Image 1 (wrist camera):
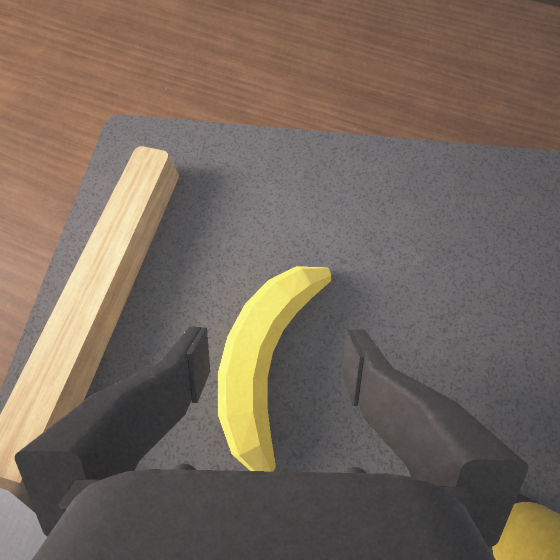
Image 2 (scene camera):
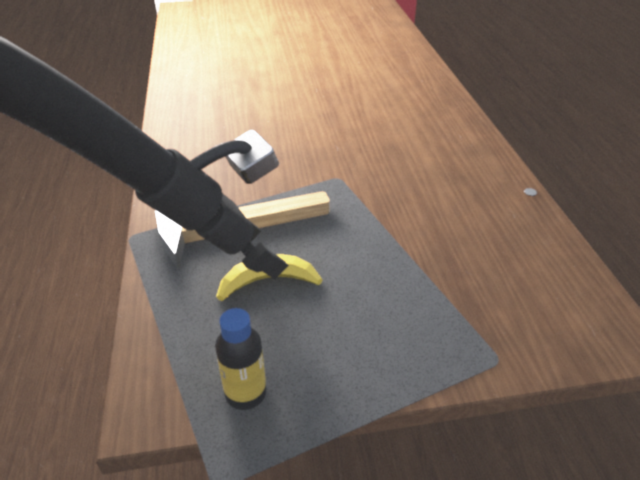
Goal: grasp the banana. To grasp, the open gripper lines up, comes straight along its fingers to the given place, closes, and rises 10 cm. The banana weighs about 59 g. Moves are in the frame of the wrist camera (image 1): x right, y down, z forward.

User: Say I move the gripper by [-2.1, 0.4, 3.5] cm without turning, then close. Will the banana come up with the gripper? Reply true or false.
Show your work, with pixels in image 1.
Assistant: Open fingertips: [189, 340] and [294, 342]
Their height above the table: 1.8 cm
Way in: clear.
The fingers overlap it by 1.8 cm from their tips.
Width at the pads: 3.0 cm
Once gripped, the pads press on it about 15° from head-on.
Weight: about 59 g
Center of mass: [262, 348]
The pads can hold that.
Answer: true
